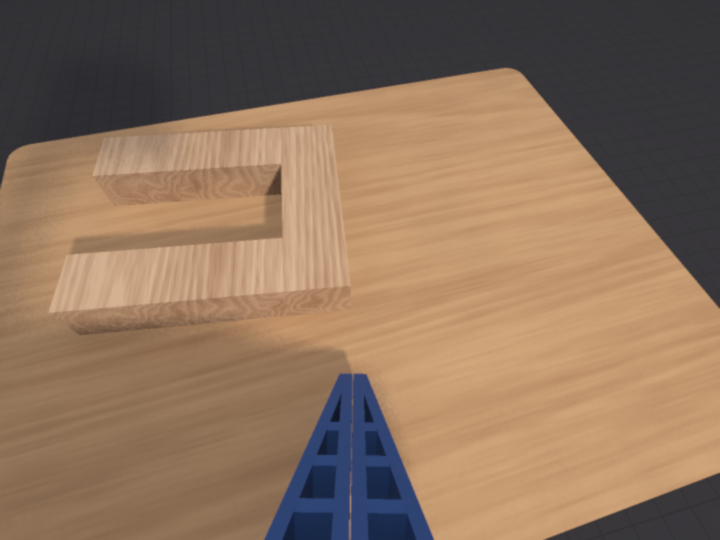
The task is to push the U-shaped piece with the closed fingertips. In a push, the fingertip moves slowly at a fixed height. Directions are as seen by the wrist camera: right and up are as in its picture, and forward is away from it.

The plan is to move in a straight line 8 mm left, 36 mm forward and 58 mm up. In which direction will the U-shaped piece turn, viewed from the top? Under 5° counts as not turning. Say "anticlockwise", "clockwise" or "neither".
anticlockwise

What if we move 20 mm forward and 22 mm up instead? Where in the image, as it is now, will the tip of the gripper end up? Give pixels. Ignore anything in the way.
(353, 310)

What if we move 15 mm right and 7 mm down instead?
(401, 408)

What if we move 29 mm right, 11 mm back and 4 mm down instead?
(455, 411)
